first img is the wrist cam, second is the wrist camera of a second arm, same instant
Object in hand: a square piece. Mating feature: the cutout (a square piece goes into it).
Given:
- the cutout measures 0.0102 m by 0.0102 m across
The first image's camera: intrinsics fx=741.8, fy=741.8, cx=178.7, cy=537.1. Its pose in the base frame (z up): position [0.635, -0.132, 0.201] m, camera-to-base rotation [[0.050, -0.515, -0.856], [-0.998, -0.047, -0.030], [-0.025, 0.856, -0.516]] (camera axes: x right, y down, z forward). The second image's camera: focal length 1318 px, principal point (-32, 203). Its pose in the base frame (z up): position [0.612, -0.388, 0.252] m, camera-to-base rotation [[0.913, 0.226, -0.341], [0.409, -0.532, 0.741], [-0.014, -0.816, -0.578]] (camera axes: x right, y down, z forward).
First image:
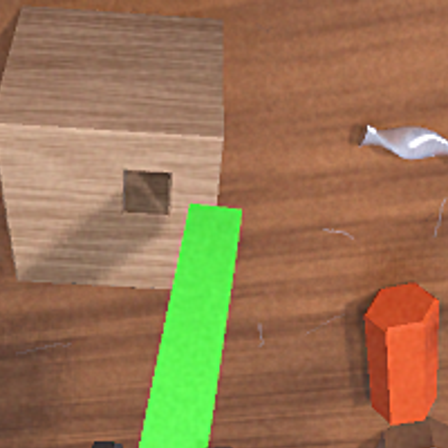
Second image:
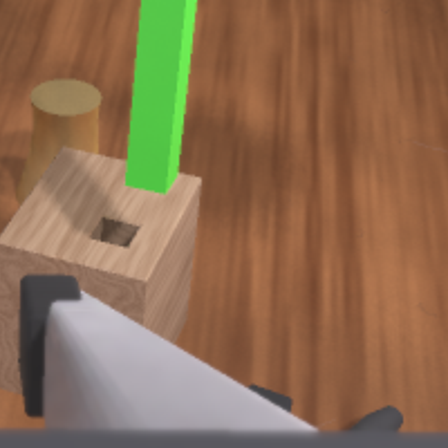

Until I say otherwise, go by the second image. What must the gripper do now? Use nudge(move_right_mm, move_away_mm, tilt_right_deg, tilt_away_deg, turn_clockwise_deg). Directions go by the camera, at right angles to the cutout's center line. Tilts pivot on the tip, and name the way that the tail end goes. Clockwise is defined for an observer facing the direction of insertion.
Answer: nudge(-8.0, 16.9, -1, -6, 0)
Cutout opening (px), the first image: (146, 194)
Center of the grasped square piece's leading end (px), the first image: (213, 229)
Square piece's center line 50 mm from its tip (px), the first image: (177, 434)
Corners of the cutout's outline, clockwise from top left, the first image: (122, 171), (169, 174), (168, 216), (123, 213)
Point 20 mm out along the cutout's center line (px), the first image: (141, 253)
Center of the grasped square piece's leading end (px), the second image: (151, 181)
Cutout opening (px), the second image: (114, 230)
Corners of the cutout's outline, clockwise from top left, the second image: (102, 215), (139, 224), (127, 246), (88, 237)
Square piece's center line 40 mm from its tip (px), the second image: (167, 19)
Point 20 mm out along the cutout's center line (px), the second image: (118, 165)
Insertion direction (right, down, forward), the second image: [0.01, 0.82, 0.58]
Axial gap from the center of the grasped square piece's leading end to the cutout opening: 28 mm
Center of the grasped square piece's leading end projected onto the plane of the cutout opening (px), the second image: (143, 273)
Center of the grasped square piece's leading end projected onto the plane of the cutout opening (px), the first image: (213, 144)
